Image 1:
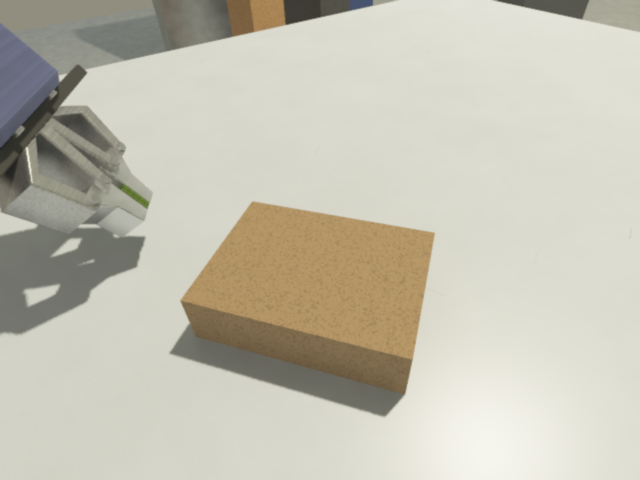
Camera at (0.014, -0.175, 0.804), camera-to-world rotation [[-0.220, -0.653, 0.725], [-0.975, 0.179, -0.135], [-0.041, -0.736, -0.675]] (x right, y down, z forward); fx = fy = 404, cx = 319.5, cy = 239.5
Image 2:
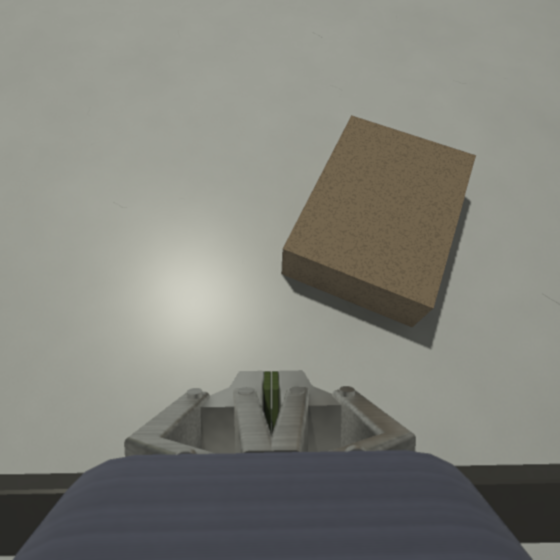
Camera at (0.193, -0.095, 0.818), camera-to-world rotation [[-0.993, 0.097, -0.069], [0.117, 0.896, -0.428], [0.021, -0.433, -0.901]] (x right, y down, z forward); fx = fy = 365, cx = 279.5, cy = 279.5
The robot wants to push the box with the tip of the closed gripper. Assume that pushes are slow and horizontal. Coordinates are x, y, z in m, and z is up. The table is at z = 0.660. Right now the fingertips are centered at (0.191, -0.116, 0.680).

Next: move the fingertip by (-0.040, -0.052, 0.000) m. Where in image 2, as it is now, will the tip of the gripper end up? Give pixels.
(350, 259)

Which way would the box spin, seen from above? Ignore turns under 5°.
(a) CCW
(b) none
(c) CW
b
